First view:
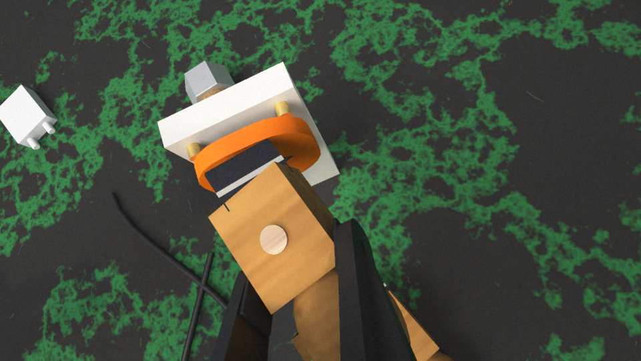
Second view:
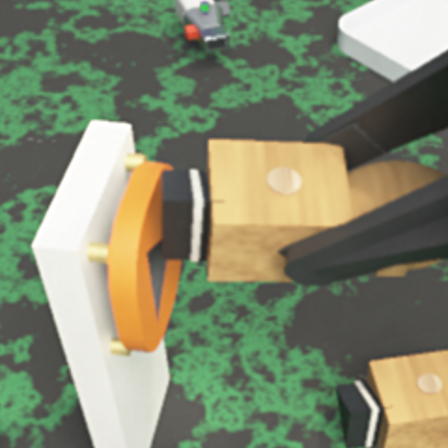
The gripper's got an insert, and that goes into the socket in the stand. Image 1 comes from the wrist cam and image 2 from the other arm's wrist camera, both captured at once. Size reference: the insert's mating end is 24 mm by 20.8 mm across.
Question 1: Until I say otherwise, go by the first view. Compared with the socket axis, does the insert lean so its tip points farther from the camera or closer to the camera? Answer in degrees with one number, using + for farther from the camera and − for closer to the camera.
-2
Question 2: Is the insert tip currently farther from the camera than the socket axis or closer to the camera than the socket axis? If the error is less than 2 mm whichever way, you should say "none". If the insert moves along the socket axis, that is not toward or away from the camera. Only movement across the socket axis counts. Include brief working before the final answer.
The first view: tip at (237, 163), socket at (258, 171)
The second view: tip at (161, 210), socket at (159, 268)
Let g be the gap along the axis, d the offset away from the first view's camera, and s the offset to the right in the first view
s ≈ -6.1 mm
In the first view it looks -4.9 mm out along the axis: 0.93 g + 0.37 d + 0.01 s = -4.9
In the second view it looks -14.8 mm across the axis (down is positive): 0.85 d - 0.52 s = -14.8
Solving: g = 3.2 mm, d = -21.1 mm
Final answer: Closer
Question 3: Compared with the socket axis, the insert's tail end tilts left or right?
Right
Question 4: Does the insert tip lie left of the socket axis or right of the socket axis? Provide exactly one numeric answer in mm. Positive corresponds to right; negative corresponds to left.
-6.1
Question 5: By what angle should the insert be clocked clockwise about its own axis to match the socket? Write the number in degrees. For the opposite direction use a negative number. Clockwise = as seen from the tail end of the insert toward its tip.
8
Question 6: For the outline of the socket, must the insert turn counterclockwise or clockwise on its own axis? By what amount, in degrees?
8° clockwise
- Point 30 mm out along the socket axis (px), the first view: (283, 241)
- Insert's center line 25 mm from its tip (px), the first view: (279, 222)
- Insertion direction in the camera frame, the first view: [-0.36, -0.88, 0.30]
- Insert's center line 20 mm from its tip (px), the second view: (239, 212)
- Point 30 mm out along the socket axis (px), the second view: (265, 280)
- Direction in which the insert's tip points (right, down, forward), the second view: [-0.98, 0.01, -0.17]
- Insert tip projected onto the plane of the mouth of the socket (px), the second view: (150, 208)
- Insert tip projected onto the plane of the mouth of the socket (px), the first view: (234, 155)
